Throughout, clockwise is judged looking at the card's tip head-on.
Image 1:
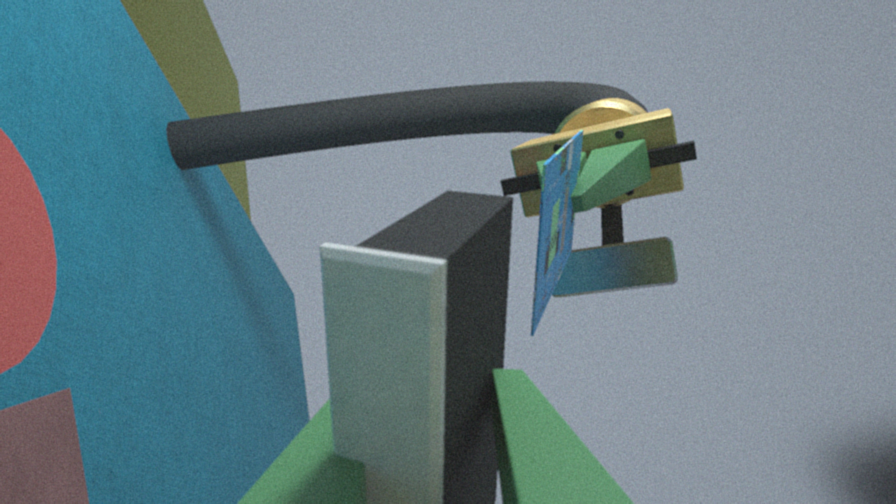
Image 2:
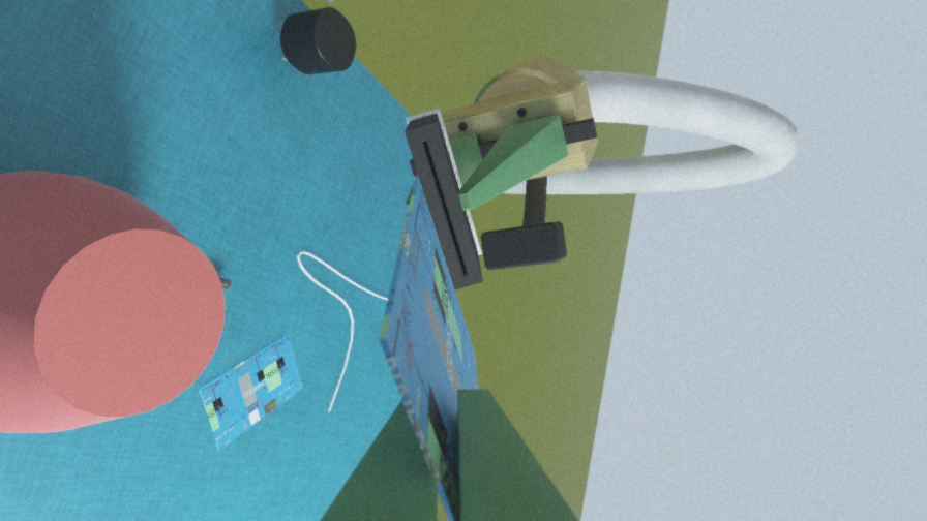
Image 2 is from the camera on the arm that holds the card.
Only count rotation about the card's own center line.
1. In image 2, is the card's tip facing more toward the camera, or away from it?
away
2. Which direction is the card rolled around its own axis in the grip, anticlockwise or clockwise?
clockwise
